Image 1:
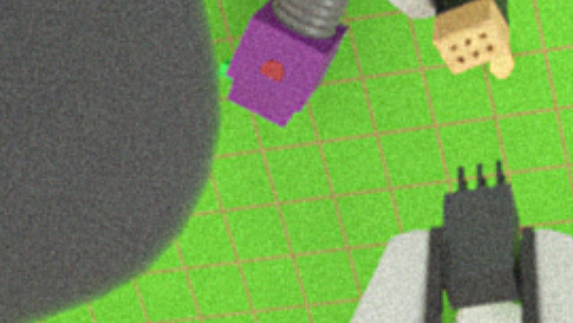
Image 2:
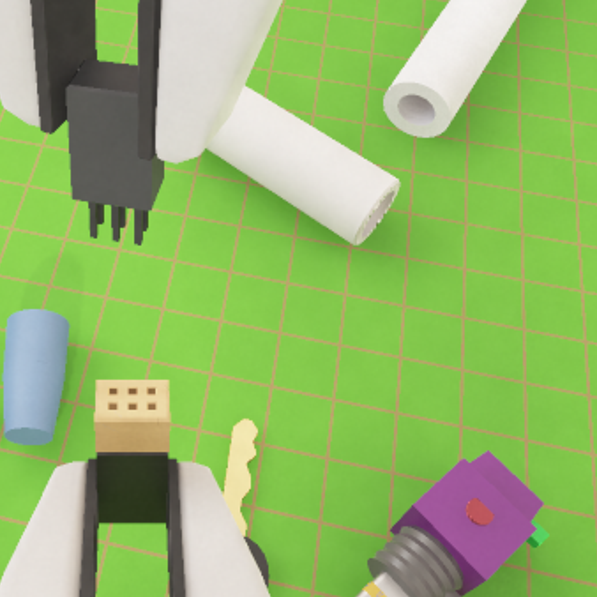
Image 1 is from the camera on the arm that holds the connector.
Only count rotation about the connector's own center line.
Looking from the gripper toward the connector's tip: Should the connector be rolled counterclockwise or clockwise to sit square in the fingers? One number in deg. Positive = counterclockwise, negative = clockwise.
-12
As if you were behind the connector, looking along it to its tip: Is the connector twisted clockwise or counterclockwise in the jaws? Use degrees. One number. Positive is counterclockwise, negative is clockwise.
12
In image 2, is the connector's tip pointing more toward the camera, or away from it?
Away
